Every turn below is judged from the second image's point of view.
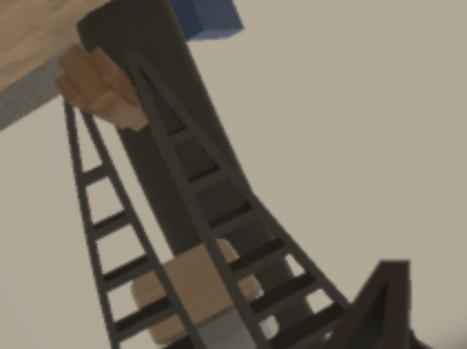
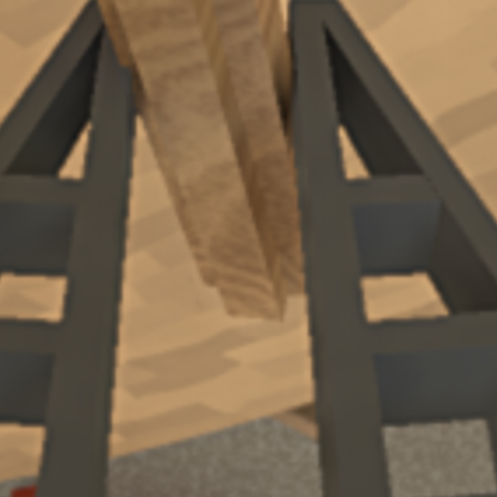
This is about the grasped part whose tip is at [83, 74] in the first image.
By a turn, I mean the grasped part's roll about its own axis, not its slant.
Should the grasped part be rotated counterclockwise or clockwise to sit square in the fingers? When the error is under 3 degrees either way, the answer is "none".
counterclockwise
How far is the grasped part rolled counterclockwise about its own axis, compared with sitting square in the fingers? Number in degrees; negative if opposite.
-13
